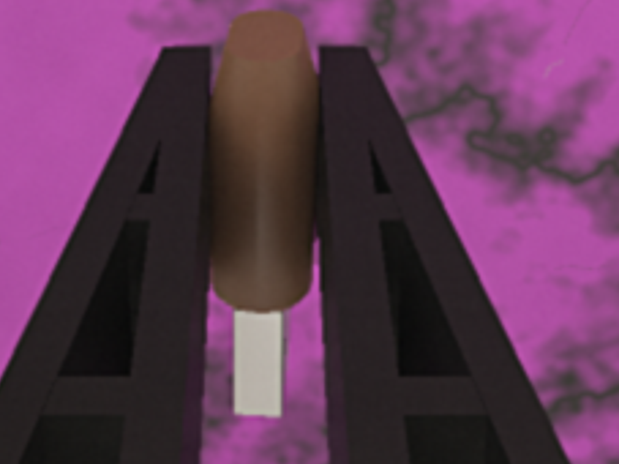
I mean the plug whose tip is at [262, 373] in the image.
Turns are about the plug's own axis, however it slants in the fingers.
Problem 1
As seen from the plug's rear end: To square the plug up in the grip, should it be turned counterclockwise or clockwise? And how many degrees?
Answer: Counterclockwise, 4 deg
